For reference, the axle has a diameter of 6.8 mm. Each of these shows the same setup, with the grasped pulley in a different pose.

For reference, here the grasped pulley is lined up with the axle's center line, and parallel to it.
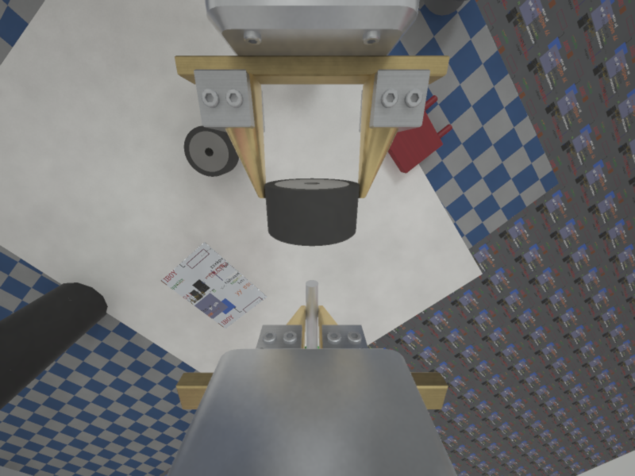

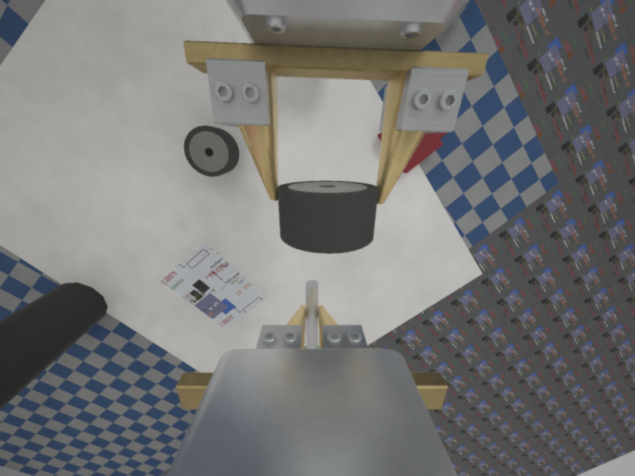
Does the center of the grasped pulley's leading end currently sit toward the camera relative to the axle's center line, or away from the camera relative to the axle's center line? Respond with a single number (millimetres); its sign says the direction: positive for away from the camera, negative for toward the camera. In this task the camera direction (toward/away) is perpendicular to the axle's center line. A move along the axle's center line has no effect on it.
-6.2
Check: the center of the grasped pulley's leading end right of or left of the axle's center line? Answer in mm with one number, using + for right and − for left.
6.6
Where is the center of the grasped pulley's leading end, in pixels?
(326, 235)
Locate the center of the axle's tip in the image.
(312, 283)
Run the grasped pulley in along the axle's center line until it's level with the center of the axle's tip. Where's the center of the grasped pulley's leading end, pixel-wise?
(324, 290)
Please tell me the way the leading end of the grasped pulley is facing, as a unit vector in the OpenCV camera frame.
[0.00, 0.94, 0.35]

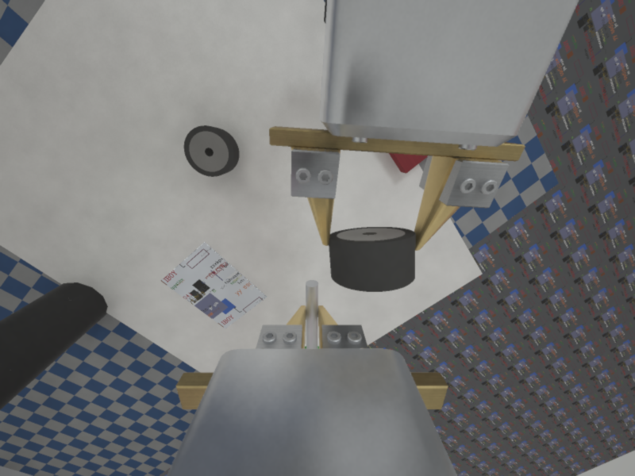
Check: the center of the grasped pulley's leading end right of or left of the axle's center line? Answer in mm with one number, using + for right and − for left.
30.1
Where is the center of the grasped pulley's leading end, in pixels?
(371, 275)
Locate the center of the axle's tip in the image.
(312, 283)
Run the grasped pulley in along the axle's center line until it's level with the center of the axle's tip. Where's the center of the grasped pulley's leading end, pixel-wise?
(370, 283)
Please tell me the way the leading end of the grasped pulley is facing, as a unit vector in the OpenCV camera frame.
[0.08, 0.98, 0.19]

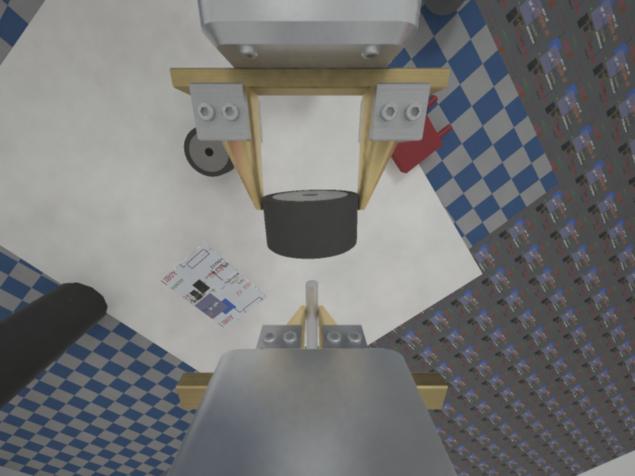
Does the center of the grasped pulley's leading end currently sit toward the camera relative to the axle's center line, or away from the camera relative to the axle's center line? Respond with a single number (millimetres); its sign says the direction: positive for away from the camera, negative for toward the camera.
-4.1
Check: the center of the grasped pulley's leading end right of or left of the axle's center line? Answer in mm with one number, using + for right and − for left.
-0.1
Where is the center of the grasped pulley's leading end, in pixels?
(311, 241)
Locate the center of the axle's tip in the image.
(312, 283)
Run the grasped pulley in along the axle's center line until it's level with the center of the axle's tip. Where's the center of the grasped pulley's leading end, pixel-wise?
(311, 287)
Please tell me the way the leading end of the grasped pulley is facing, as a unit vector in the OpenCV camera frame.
[0.04, 0.95, 0.31]

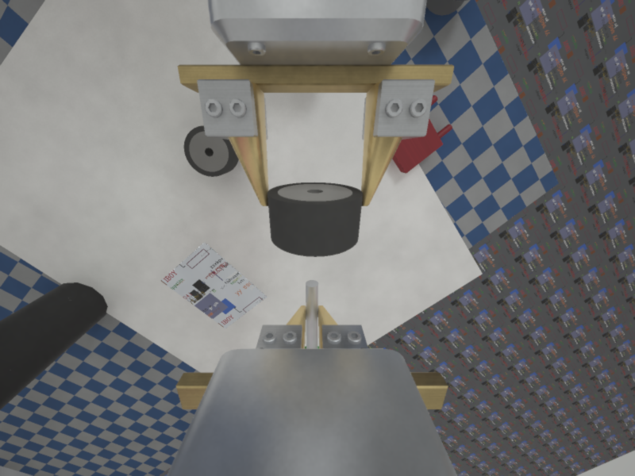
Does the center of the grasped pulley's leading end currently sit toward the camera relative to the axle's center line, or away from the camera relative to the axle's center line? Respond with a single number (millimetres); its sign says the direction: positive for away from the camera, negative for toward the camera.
-0.6
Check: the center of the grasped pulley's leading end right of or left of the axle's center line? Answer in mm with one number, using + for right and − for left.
1.2
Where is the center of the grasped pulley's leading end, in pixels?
(314, 236)
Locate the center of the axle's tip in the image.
(312, 283)
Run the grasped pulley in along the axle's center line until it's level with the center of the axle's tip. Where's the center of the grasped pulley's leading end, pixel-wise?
(314, 284)
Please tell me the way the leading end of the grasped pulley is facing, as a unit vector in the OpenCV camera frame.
[0.00, 0.91, 0.41]

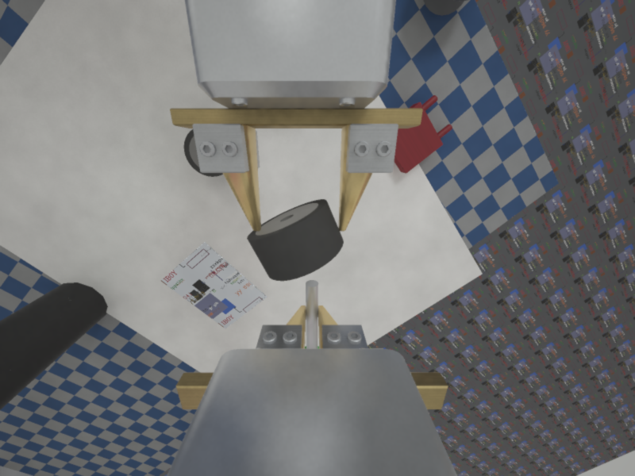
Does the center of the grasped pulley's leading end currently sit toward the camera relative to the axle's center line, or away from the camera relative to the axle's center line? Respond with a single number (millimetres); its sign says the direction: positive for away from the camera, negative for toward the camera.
1.0
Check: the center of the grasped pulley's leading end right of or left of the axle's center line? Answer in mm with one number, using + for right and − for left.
-3.2
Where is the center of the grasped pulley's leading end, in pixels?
(305, 256)
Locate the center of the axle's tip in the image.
(312, 283)
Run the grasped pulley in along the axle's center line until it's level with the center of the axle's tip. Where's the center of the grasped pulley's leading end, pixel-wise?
(305, 282)
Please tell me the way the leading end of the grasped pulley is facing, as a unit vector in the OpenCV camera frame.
[0.40, 0.86, 0.30]

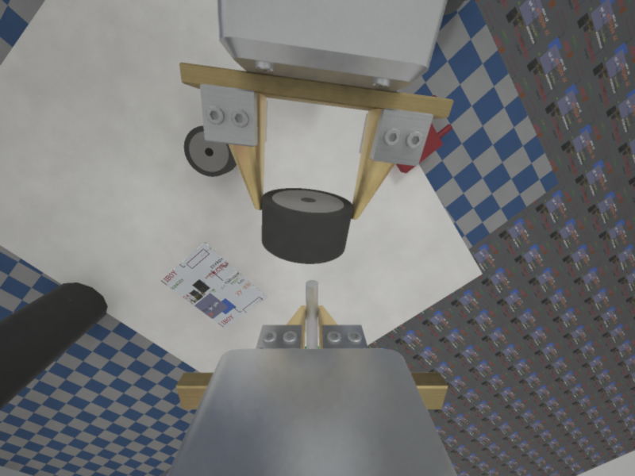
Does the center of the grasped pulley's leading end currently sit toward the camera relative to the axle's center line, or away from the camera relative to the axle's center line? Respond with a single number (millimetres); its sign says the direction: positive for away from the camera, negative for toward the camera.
2.5
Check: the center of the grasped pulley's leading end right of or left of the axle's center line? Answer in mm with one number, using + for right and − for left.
-4.0
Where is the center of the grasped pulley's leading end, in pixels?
(303, 242)
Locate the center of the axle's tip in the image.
(312, 283)
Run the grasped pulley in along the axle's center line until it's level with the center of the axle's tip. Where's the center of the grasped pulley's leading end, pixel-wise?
(304, 280)
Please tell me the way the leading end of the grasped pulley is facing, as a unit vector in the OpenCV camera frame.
[-0.11, 0.89, 0.44]

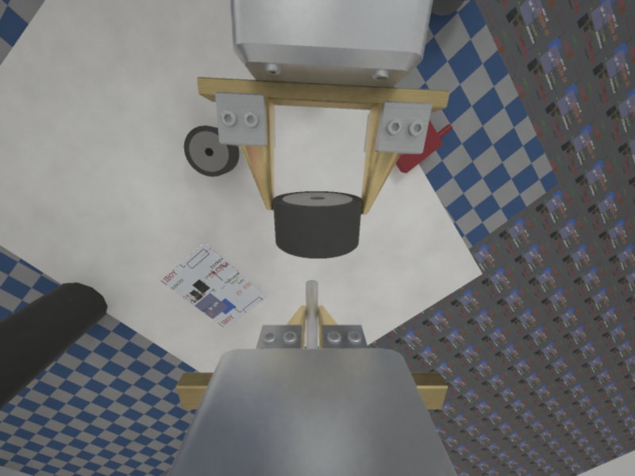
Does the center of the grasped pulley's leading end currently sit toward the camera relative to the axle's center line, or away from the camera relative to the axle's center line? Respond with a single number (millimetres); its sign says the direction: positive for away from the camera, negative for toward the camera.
3.6
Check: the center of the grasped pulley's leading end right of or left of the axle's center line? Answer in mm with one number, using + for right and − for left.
2.5
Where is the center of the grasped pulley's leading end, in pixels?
(317, 241)
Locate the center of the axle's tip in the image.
(312, 283)
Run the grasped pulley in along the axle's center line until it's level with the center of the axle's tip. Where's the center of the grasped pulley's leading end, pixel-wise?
(316, 279)
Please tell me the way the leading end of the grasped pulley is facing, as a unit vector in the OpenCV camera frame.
[0.00, 0.94, 0.35]
